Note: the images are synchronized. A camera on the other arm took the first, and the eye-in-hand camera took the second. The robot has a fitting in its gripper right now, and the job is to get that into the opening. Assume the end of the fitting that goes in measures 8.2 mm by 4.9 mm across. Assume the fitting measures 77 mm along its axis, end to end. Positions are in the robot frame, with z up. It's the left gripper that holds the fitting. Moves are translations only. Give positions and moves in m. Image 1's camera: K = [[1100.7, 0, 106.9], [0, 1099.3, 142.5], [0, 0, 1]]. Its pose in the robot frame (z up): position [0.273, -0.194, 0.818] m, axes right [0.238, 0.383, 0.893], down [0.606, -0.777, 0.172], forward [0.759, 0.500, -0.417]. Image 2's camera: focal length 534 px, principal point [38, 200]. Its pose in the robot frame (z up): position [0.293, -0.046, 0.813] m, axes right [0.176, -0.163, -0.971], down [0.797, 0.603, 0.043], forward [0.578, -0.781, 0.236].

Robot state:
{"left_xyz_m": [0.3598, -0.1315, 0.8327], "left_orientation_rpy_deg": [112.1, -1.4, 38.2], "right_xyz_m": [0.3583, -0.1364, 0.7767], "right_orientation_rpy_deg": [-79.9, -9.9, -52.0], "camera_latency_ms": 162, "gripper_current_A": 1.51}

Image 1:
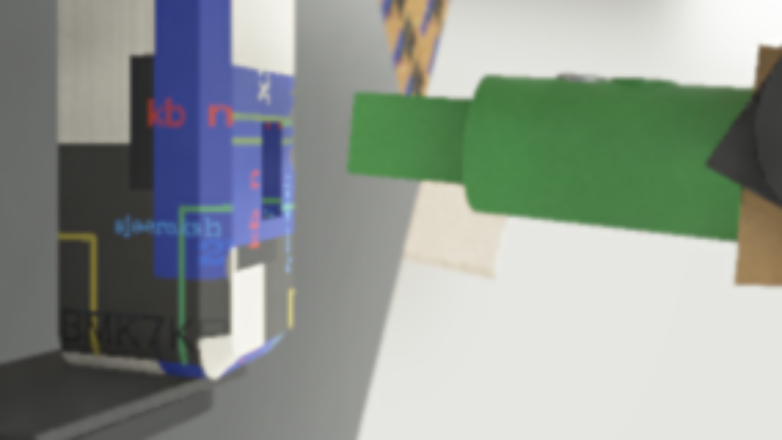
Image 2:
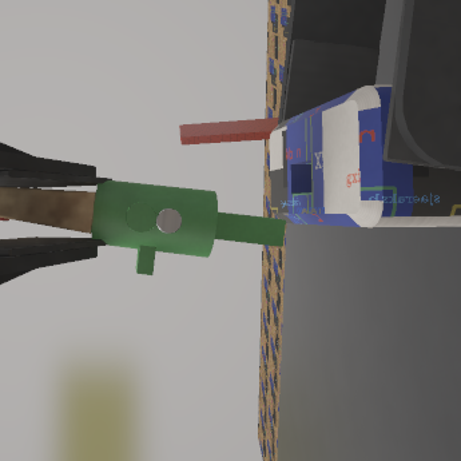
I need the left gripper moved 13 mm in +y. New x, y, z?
[0.3598, -0.1185, 0.8327]

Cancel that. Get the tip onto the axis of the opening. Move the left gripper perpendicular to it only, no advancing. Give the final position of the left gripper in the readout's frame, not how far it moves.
[0.3539, -0.1406, 0.8331]
